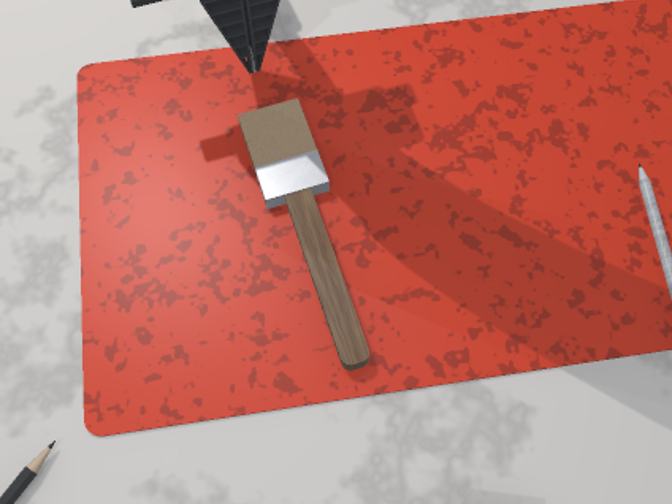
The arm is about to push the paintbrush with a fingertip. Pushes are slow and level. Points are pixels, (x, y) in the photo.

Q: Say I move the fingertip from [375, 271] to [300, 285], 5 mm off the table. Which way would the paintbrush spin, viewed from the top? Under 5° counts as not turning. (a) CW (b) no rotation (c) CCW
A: a
